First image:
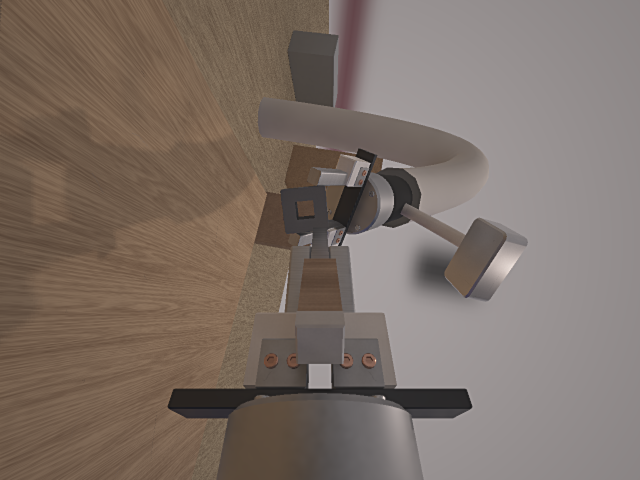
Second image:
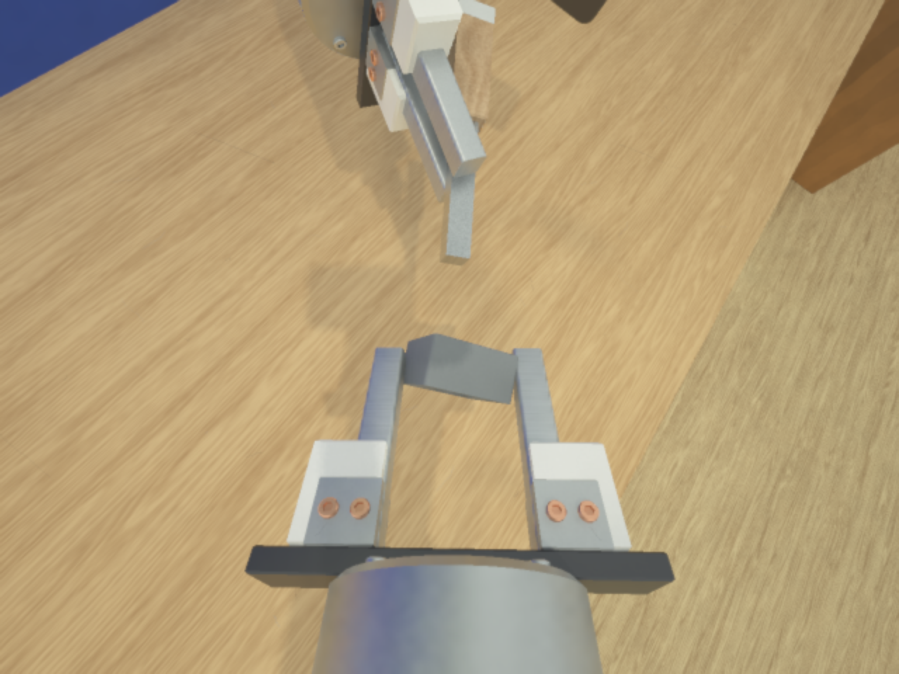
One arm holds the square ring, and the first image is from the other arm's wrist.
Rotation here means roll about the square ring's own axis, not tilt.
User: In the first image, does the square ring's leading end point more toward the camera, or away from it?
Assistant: toward

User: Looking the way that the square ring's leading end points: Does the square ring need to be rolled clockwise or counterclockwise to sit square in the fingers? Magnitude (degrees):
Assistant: counterclockwise, 24 degrees
